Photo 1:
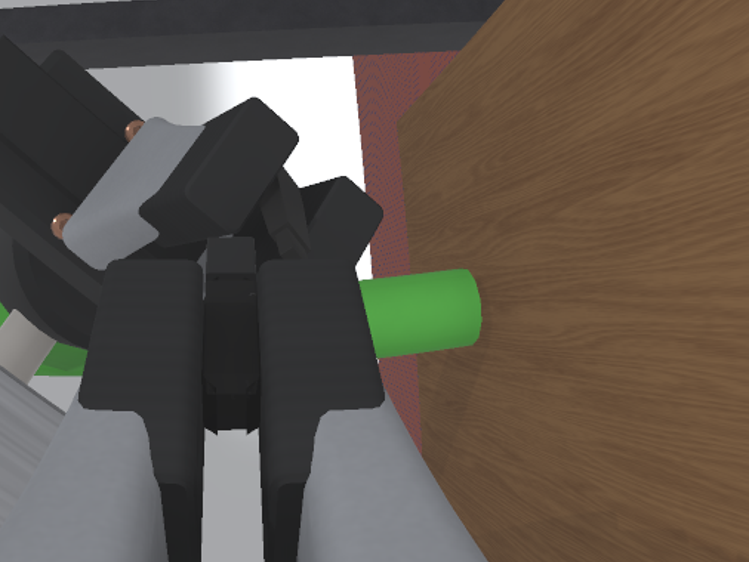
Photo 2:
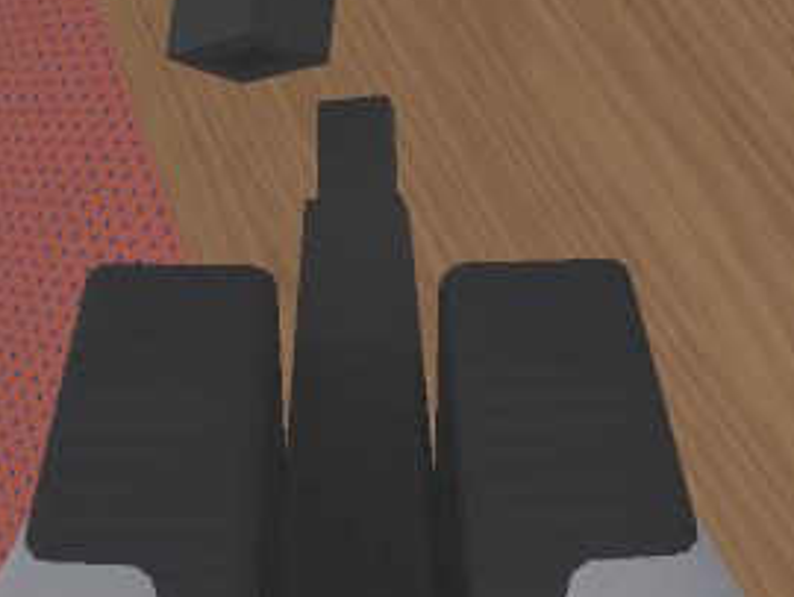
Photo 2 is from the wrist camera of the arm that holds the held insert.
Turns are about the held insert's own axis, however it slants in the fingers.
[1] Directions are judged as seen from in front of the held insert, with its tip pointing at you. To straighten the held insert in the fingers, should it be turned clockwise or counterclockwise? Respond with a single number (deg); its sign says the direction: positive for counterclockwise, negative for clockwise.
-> +12

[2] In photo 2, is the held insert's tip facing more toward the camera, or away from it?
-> Away

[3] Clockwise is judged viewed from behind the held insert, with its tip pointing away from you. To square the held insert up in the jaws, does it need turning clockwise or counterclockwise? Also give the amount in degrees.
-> Clockwise, 12°
